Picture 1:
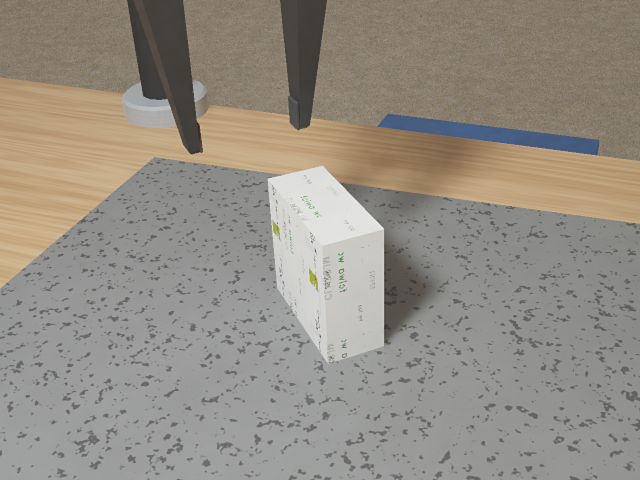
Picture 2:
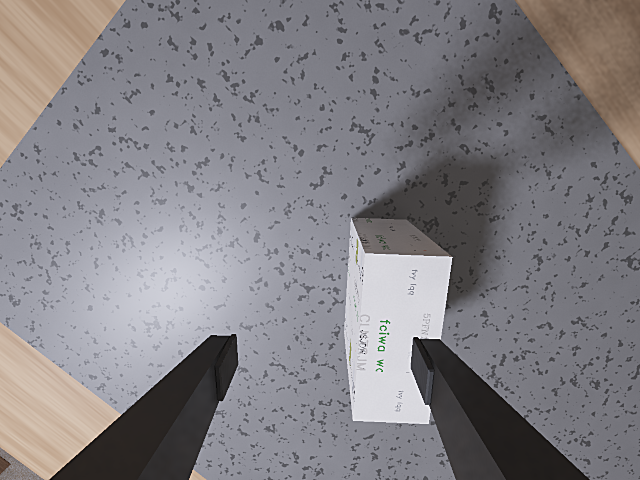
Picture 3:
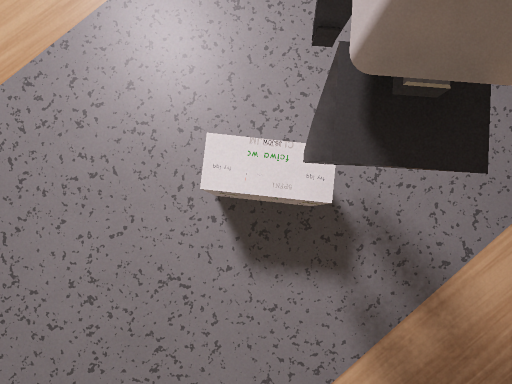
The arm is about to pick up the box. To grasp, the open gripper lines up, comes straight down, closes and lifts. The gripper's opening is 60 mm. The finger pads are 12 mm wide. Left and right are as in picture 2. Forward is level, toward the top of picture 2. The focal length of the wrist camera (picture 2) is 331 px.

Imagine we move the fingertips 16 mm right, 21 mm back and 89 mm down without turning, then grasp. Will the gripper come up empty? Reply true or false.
true
